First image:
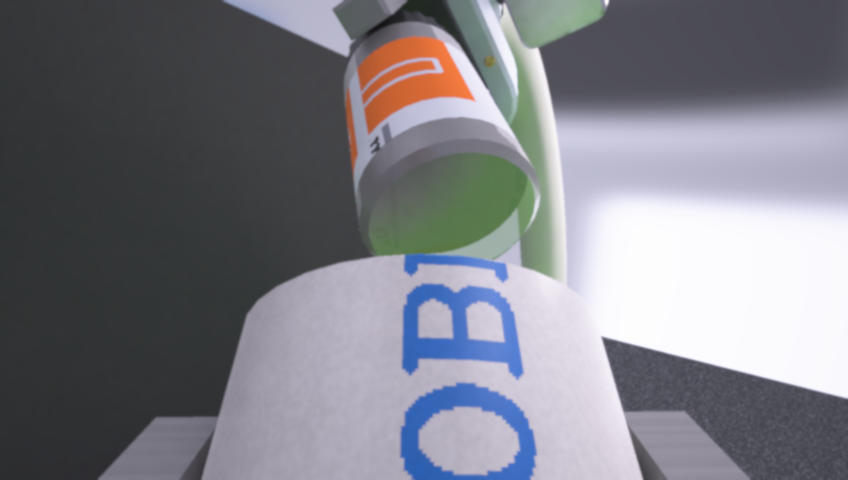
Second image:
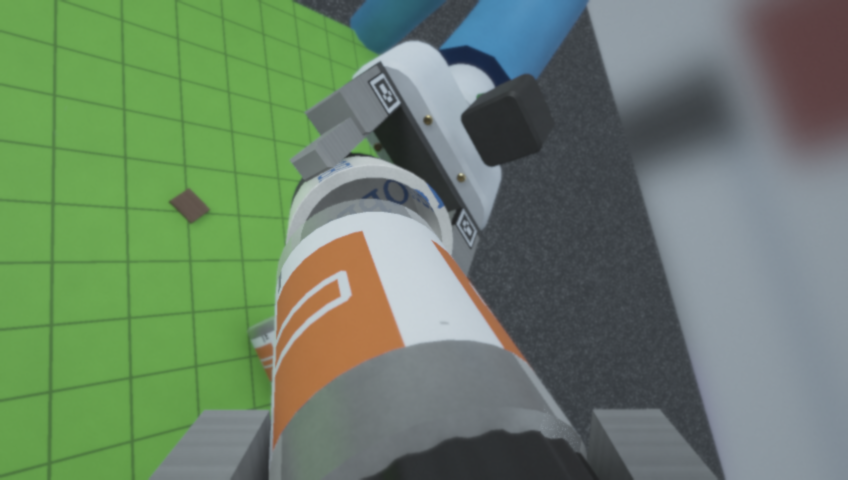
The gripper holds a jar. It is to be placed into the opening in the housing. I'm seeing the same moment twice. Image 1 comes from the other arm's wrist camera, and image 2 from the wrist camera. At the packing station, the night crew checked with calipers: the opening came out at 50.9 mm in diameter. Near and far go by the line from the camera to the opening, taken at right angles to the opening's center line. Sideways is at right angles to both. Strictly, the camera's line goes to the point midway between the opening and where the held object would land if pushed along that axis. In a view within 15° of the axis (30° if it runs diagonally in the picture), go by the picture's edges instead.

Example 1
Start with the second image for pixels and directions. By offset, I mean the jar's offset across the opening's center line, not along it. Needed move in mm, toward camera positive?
-7.0 mm
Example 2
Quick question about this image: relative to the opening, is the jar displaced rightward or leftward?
It's displaced leftward.
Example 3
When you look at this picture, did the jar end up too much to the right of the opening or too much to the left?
left
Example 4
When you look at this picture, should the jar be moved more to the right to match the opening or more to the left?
right
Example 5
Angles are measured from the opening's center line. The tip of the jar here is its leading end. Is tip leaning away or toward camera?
toward
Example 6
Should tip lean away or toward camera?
away
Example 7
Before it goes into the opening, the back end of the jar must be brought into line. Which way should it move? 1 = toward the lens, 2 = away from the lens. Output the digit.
1
